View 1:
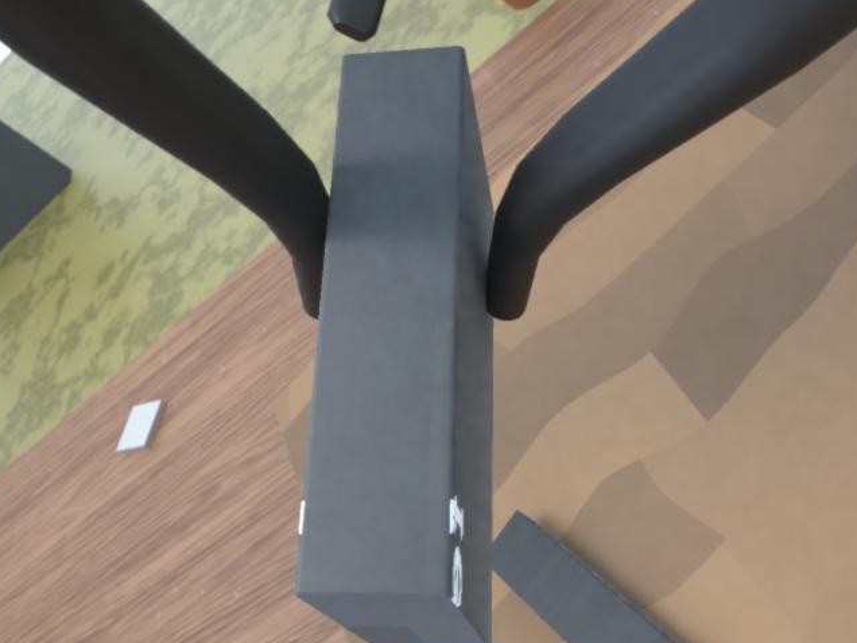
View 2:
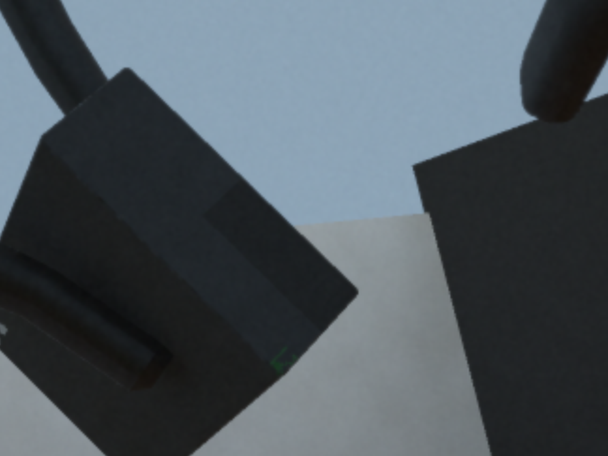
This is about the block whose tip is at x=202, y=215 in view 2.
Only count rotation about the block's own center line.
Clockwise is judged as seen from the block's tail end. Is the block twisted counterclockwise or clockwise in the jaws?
Counterclockwise
